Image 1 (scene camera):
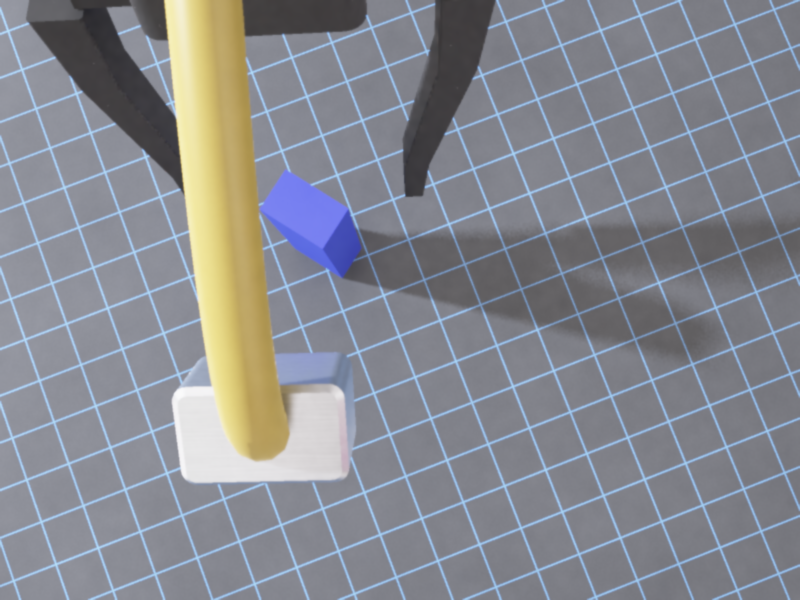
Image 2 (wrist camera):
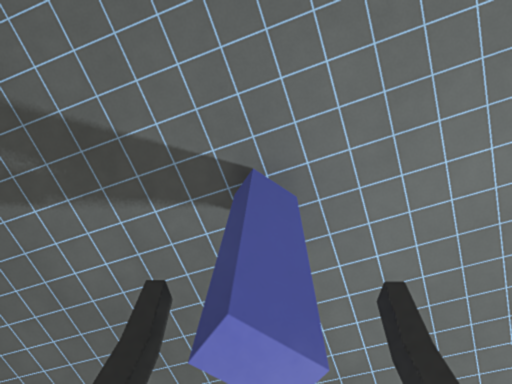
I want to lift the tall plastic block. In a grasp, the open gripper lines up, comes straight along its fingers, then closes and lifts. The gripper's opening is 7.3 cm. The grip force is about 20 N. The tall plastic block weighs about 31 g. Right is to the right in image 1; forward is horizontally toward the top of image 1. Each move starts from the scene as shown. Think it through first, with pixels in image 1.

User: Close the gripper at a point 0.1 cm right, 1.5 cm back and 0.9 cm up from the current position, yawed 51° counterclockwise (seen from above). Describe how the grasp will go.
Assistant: Open fingertips: (247, 302) and (367, 143)
Their height above the table: 5.5 cm
Way in: clear.
The fingers overlap it by 3.7 cm from their tips.
Width at the pads: 1.5 cm
Once gripped, the pads press on it head-on.
Weight: about 31 g
Center of mass: (317, 231)
The pads can hold that.
Answer: It's held firmly, and lifts cleanly.

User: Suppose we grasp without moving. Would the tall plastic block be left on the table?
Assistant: Open fingertips: (210, 192) and (404, 182)
Their height above the table: 4.6 cm
Way in: clear.
The fingers overlap it by 0.6 cm from their tips.
They meet a corner or a slope.
That's too steep for friction to hold.
Answer: Yes

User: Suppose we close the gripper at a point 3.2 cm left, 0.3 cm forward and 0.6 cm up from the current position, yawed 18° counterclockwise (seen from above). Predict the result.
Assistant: Open fingertips: (126, 211) and (311, 142)
Their height above the table: 5.3 cm
Way in: clear.
Between the pads: nothing. They close 1.2 cm to the side of it.
Answer: The fingers miss it, and close on air.
